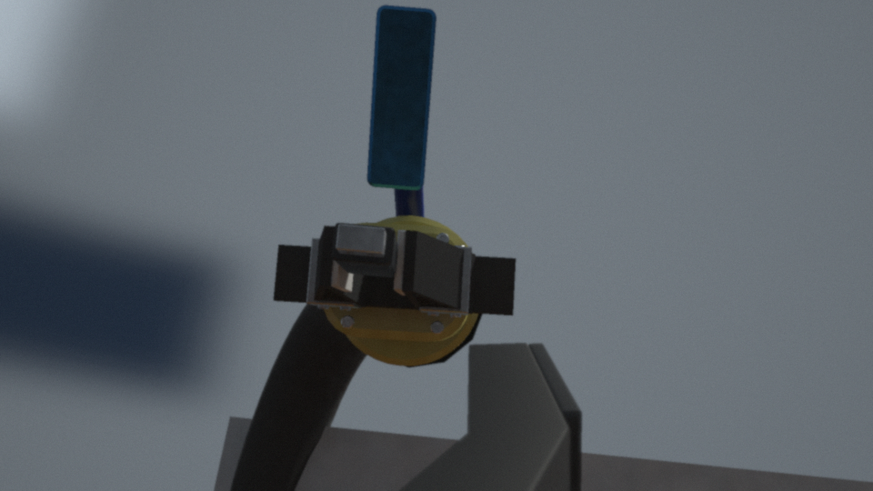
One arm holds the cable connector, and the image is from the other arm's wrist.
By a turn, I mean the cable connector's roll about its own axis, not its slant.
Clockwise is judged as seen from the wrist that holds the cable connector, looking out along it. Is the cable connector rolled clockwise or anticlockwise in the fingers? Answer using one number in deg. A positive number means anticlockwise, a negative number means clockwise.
2

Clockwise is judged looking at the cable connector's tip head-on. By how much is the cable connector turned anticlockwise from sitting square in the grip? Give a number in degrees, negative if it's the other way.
-2

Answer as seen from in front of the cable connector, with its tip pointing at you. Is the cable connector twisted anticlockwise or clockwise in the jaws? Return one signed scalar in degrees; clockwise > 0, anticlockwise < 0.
2

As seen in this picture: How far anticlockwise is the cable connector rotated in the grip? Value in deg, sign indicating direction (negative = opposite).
-2
